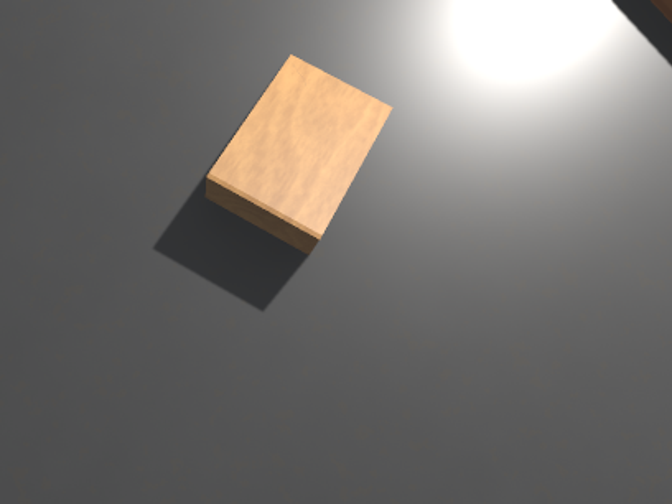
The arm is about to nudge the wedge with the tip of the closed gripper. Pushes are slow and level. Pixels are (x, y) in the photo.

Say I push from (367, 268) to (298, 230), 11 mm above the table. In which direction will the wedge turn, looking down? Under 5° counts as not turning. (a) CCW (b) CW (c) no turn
b
